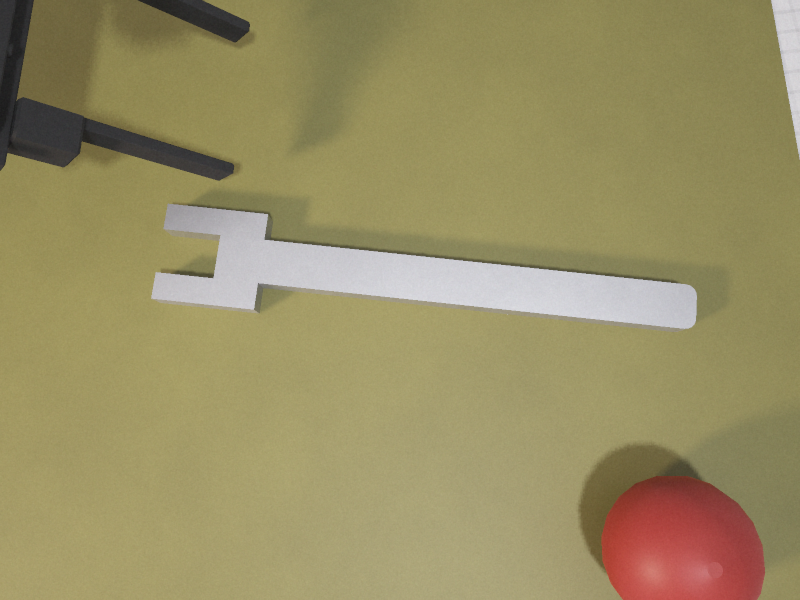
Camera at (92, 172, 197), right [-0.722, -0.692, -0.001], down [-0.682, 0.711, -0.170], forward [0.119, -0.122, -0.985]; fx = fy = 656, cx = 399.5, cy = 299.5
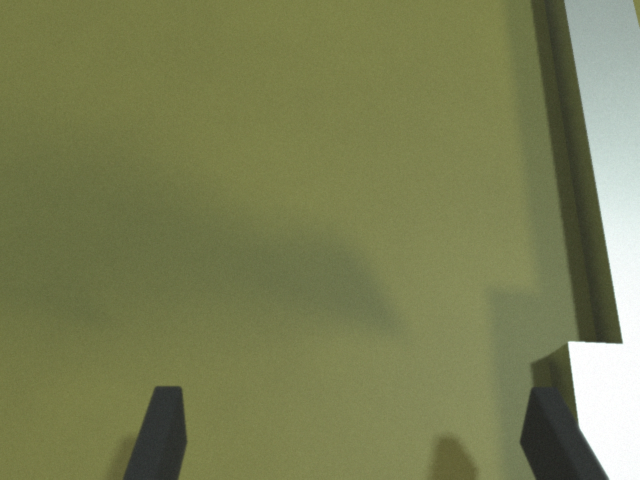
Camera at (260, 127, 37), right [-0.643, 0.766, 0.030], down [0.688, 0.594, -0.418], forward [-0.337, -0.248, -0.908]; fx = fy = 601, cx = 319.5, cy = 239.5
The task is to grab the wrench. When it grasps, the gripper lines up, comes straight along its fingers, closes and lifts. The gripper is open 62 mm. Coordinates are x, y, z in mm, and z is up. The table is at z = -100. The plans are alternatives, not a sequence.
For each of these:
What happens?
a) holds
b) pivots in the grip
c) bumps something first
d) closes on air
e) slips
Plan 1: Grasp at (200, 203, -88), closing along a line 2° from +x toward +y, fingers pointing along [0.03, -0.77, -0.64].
e
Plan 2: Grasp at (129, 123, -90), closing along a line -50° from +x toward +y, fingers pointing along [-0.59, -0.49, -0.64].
a
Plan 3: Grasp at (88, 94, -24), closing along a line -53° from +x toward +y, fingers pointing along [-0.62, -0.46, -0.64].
d
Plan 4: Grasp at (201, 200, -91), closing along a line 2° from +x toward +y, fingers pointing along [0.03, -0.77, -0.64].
e
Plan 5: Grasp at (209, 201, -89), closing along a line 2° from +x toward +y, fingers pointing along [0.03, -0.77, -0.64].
e
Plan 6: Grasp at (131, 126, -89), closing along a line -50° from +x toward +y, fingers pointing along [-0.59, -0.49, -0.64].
a
